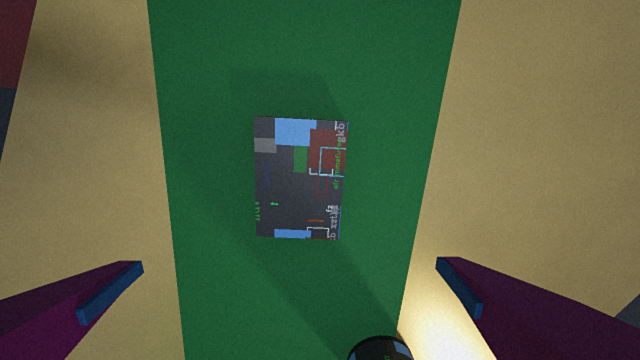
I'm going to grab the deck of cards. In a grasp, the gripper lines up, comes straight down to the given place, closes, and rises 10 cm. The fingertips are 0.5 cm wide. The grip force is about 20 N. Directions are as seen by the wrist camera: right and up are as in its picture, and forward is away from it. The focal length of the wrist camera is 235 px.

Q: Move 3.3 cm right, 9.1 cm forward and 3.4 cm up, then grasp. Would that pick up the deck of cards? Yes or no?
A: No
